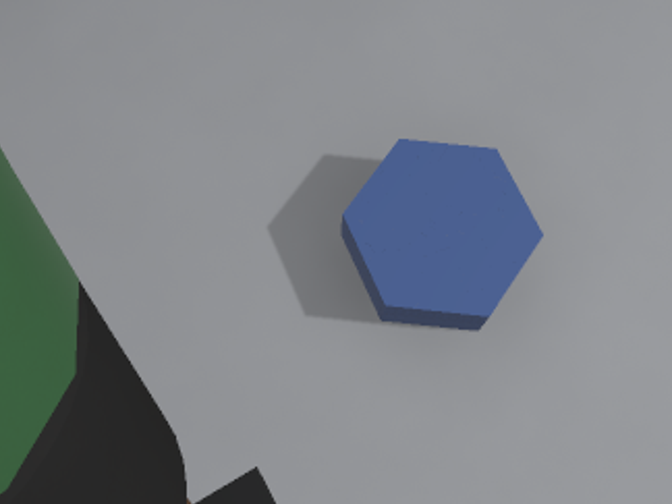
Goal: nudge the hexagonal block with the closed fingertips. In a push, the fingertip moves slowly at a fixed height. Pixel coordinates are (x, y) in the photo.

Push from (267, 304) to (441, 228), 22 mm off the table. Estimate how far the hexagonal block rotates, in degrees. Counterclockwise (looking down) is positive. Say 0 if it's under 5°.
0

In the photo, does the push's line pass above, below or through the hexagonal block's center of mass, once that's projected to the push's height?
Through it

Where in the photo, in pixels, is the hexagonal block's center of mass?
(438, 234)
